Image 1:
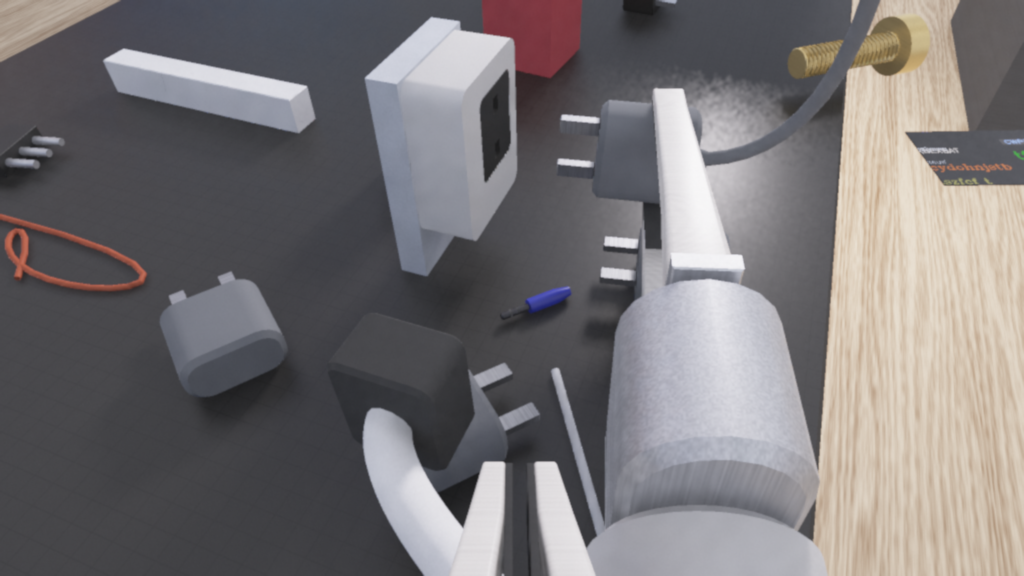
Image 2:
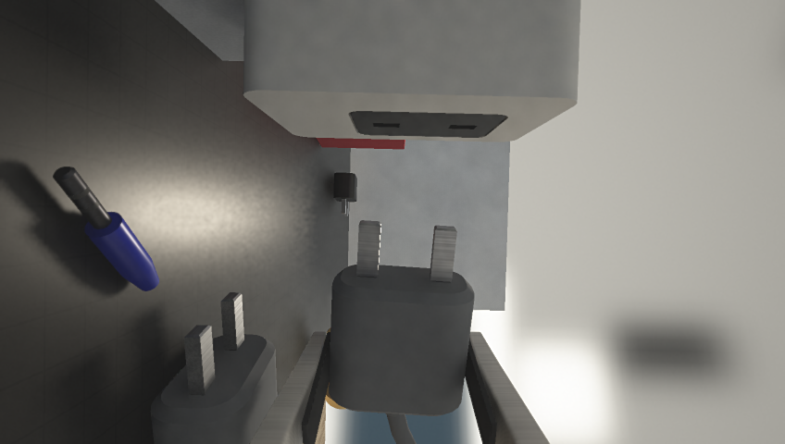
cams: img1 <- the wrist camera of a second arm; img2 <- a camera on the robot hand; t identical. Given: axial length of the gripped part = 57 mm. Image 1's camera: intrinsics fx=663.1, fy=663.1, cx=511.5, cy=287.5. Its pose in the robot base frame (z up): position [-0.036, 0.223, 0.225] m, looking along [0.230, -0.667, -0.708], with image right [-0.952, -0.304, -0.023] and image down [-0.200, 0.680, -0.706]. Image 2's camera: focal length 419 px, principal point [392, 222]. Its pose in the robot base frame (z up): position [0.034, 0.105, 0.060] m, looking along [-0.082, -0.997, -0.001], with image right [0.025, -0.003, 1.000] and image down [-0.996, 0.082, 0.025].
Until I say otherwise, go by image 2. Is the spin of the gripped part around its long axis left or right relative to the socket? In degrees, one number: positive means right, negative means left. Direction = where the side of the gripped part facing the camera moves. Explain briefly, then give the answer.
Across its tip, its midline runs from [359, 221] to [456, 227]
Matched to the socket, that would run from [359, 221] to [456, 227]
So it's rolled about 0°
Answer: 0

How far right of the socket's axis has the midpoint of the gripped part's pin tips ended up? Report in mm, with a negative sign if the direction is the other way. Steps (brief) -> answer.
Tip at [408, 224], socket at [424, 126]
Gap along the axis ≈ 28.6 mm
Pushed straight in, it lands at [410, 126]
Its miss has a component of 13.8 px left
Scale that way ≈ 3.46 px/mm
Offset = 13.8 / 3.46 = 4.0 mm
Answer: -4.0

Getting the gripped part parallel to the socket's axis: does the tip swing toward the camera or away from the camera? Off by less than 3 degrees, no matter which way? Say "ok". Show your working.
If it were straight, the gripped part would be seen about 92° from end-on
It's seen about 105° from end-on
Its rear end leans 105 - 92 = 13° away from the camera, so its tip points toward the camera
Answer: away
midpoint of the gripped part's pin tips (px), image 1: [558, 146]
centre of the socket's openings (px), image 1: [496, 126]
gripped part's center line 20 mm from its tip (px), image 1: [604, 150]
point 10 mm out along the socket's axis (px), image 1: [517, 130]
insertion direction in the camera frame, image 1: [-0.93, -0.24, 0.27]
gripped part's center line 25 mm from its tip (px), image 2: [401, 303]
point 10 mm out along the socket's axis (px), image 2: [423, 160]
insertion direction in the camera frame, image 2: [0.03, -1.00, -0.02]
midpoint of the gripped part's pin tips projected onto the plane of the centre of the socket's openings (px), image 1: [497, 134]
